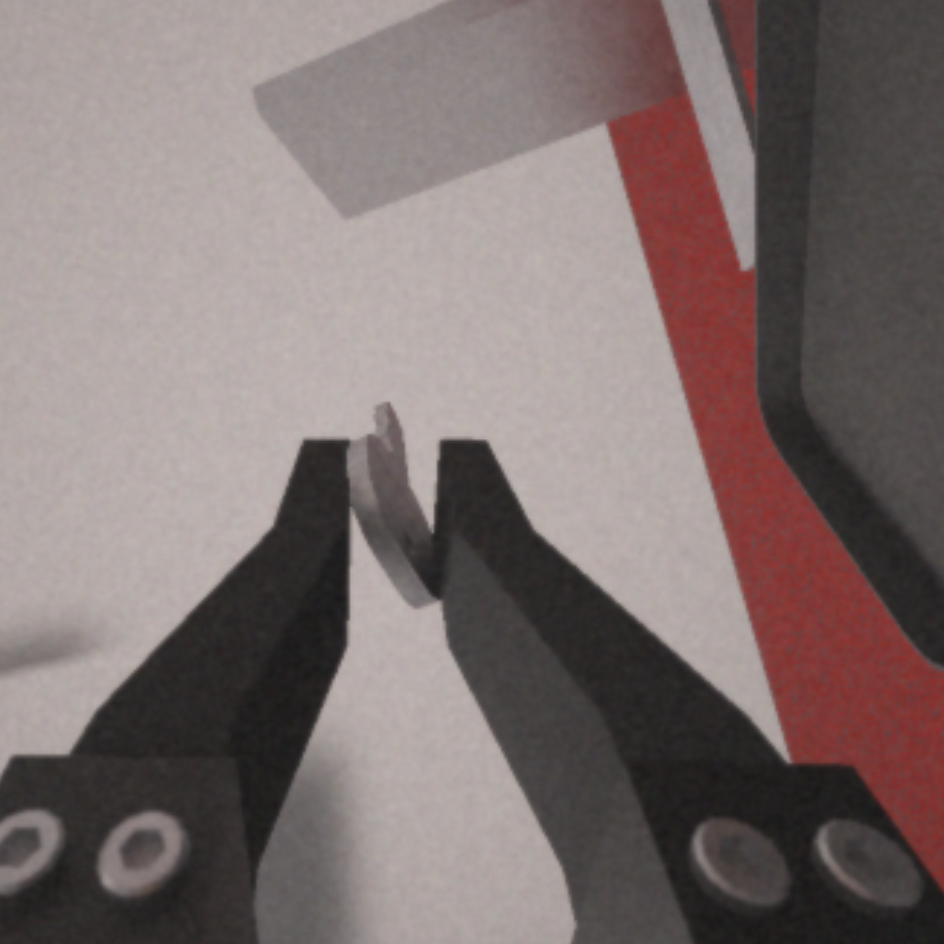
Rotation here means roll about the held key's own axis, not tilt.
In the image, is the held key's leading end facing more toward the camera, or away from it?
Away
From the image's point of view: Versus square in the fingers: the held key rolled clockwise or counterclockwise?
Counterclockwise
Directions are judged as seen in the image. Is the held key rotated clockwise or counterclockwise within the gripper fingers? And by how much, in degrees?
Counterclockwise, 28.8°
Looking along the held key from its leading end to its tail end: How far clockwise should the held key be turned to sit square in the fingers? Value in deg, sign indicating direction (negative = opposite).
-28.8
